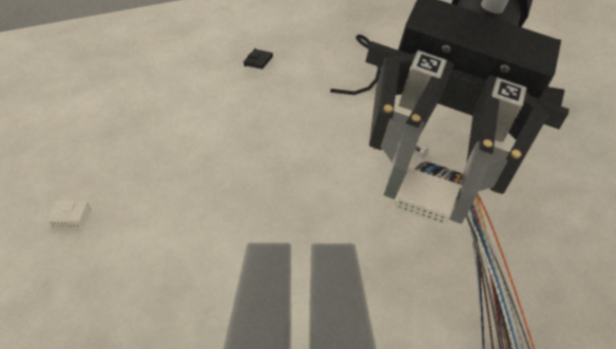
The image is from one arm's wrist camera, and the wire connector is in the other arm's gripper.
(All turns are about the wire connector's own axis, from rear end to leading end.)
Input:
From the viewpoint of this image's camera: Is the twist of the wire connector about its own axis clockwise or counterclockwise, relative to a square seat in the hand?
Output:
counterclockwise

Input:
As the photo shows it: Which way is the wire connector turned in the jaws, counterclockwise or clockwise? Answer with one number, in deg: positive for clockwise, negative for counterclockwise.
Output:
-5
